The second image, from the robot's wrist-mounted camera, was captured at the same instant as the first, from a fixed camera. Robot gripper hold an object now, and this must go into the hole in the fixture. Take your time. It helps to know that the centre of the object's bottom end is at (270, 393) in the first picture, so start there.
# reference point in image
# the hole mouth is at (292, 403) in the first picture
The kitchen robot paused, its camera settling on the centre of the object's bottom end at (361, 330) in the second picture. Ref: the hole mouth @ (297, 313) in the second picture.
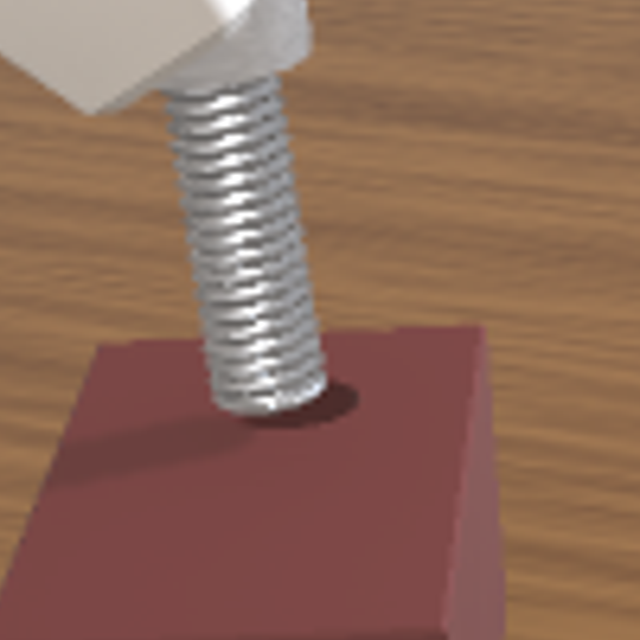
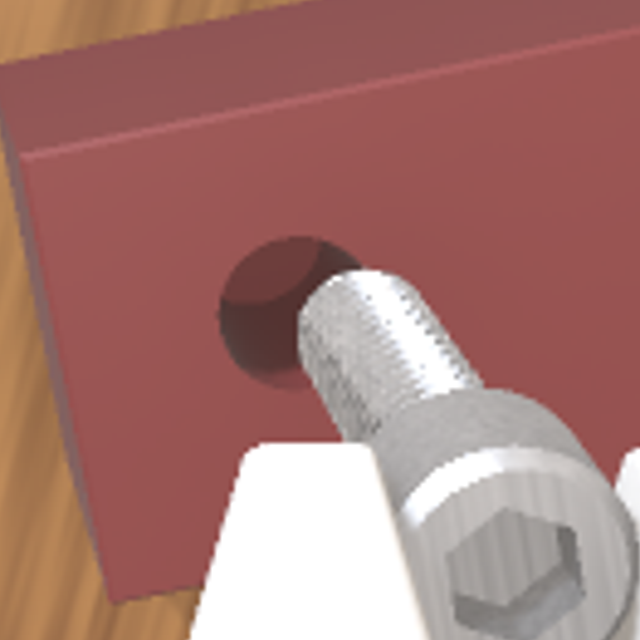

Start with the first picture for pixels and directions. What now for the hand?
Swing the object's back end 3 deg to the right, pivoting on its tip. Move the object 1.4 mm to the right and 3.0 mm away from the viewer. Then guide it straight in.
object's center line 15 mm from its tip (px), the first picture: (236, 181)
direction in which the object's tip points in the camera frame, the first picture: [0.12, 0.88, 0.46]
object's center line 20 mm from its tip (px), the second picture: (453, 477)
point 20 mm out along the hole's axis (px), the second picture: (373, 437)
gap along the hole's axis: 2.0 mm
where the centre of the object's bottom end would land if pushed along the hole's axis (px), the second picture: (354, 319)
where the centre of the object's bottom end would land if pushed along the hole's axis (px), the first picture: (272, 421)
